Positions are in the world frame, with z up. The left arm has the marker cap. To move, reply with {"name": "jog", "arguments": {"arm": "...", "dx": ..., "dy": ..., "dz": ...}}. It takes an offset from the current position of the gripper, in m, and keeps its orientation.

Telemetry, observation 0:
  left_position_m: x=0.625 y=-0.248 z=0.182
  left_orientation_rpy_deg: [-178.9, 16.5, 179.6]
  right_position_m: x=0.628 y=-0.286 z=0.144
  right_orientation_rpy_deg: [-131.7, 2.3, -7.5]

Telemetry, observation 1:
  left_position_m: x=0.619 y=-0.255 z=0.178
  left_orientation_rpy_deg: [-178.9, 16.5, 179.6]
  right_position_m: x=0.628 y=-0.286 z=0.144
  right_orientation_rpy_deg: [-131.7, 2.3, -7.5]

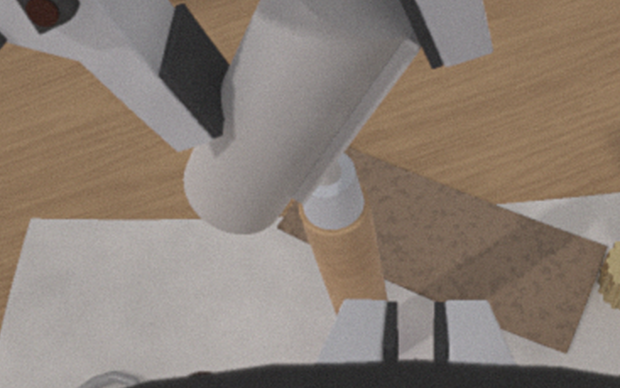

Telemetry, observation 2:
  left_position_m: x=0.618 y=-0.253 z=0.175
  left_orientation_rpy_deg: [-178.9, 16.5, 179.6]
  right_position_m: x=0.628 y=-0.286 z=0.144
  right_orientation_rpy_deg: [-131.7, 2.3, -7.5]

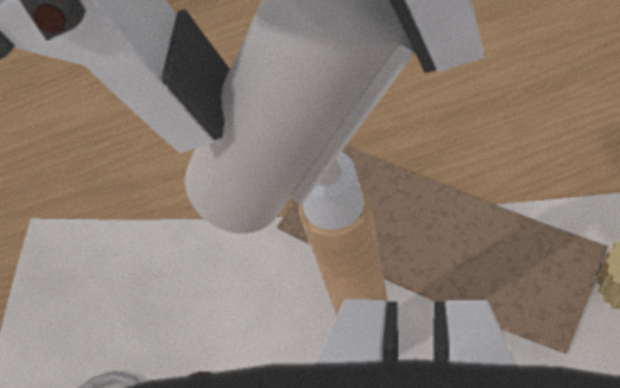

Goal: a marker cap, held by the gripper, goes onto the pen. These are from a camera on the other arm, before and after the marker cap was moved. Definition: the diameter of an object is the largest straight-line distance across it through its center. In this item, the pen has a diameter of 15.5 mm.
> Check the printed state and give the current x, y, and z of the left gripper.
x=0.618 y=-0.253 z=0.175
